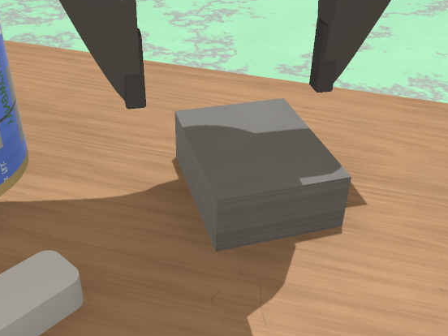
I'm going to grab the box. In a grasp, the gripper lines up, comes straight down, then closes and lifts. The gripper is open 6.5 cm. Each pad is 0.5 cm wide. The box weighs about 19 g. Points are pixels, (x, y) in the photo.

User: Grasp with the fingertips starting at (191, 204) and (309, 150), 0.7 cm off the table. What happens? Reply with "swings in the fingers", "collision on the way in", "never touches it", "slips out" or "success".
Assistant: success
